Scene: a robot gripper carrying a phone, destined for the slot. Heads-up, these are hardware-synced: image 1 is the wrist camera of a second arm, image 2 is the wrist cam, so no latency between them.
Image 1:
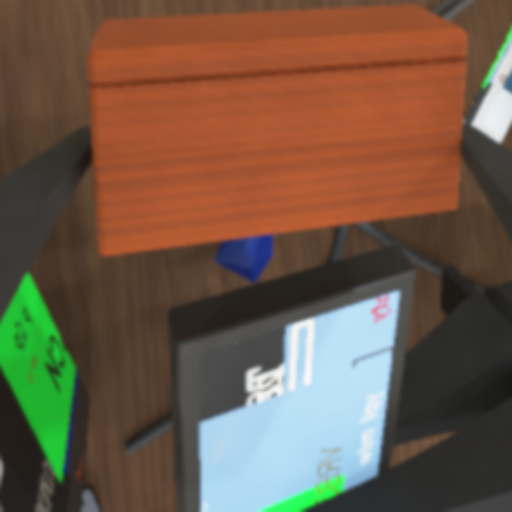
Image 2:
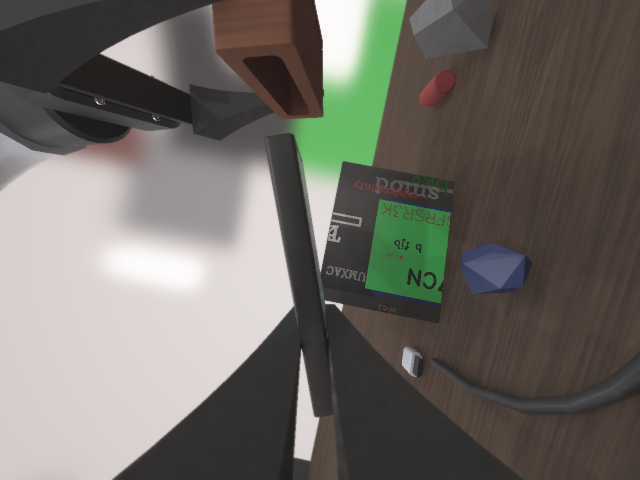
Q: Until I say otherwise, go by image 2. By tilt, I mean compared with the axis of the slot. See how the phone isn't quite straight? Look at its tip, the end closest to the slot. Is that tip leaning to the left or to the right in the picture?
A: Left
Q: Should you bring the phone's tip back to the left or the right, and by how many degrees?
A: The right, 8.1°
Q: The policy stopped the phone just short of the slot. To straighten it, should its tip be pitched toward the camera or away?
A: Its tip should be pitched toward the camera.
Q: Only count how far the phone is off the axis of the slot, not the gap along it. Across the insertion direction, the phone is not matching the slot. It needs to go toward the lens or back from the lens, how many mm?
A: Back from the lens, 6 mm.
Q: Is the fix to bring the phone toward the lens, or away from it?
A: Away from the lens, 6 mm.
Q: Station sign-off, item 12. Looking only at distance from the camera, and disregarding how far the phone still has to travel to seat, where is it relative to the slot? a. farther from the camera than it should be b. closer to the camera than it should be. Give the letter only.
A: b
